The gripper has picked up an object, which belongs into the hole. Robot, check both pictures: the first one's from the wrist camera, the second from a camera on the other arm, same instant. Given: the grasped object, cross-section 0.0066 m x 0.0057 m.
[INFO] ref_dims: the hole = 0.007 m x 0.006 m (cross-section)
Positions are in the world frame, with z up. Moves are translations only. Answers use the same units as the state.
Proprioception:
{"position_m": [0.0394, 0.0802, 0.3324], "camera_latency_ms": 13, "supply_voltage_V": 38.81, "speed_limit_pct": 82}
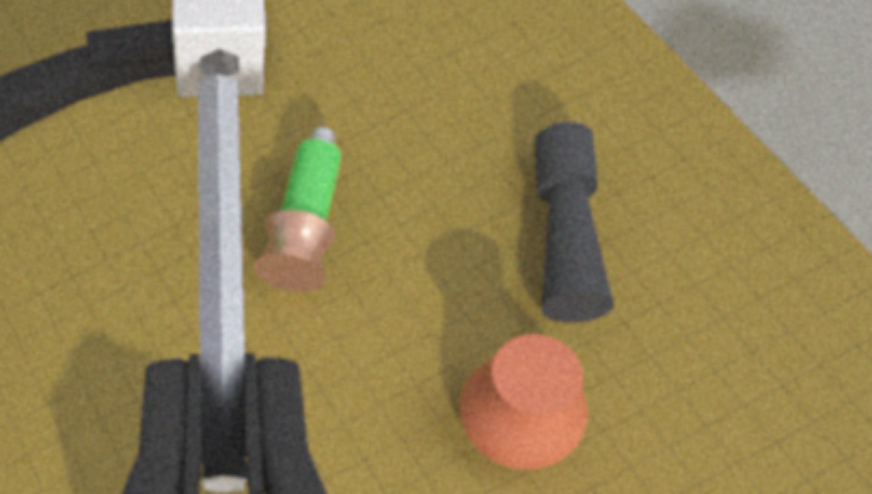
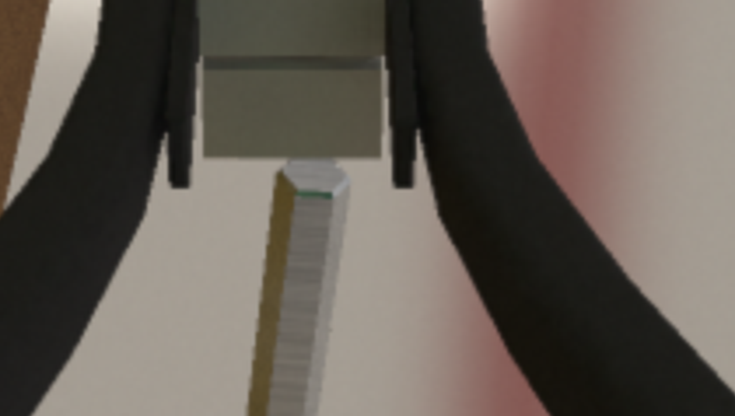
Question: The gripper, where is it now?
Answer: [0.0394, 0.0802, 0.3324]

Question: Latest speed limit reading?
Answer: 82%
